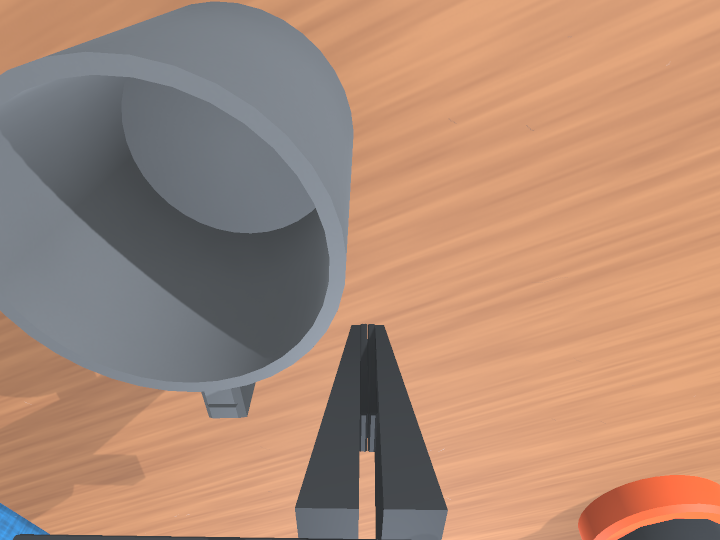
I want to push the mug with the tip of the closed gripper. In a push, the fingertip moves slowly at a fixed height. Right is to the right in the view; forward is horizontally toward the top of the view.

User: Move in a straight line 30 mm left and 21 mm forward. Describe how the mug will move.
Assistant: It slides along with almost no turn.
